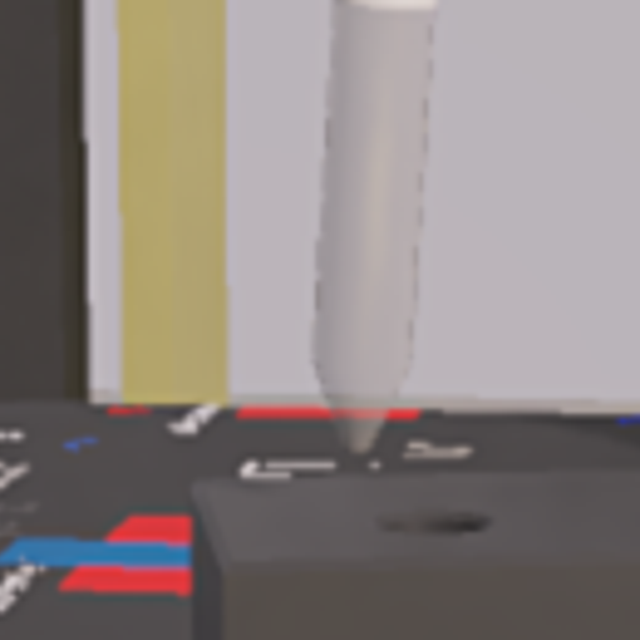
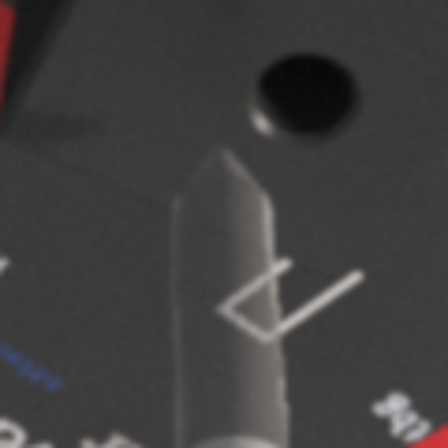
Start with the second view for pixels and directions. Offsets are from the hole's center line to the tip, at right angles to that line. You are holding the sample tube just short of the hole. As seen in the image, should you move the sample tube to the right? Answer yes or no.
Yes
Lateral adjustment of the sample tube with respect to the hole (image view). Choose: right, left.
Right
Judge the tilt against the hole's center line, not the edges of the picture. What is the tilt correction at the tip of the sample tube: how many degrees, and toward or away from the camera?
2° toward the camera
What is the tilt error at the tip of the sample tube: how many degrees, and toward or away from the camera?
2° away from the camera
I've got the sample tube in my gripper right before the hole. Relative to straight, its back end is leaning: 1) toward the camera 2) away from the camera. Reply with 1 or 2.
1
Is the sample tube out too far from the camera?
Yes
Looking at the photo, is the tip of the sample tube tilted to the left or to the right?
To the left.
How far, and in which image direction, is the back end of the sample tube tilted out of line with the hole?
3° to the right
